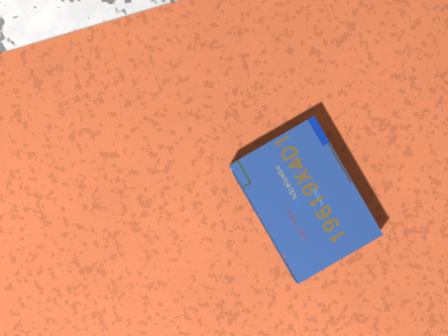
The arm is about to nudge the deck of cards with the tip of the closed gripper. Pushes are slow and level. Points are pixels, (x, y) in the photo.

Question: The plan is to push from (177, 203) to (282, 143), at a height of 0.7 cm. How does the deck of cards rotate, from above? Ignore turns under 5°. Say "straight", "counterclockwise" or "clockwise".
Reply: clockwise
